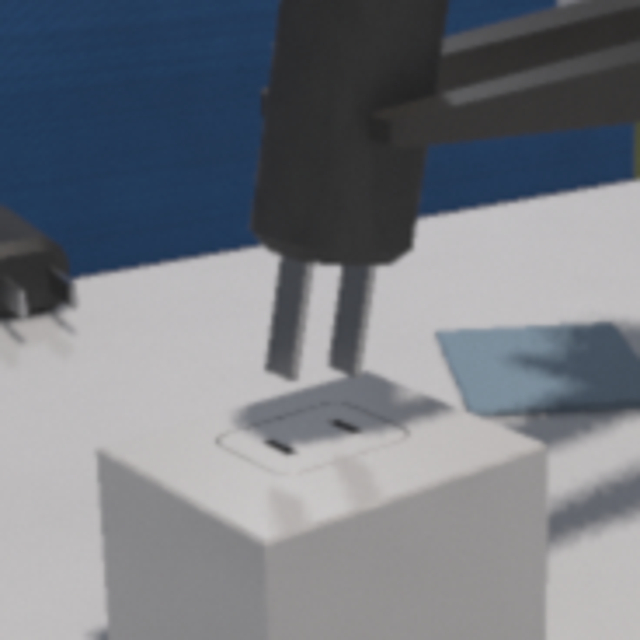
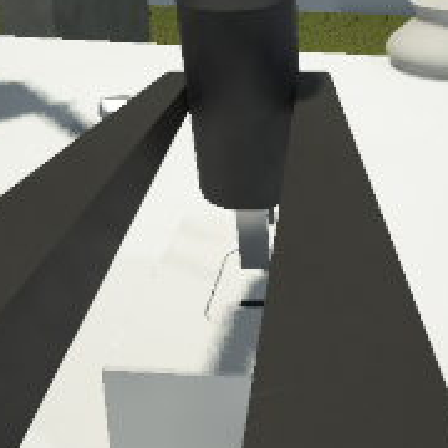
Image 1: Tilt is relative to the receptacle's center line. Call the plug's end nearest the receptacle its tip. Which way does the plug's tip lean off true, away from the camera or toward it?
Toward
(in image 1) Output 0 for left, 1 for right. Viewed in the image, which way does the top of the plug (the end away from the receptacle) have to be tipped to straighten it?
0
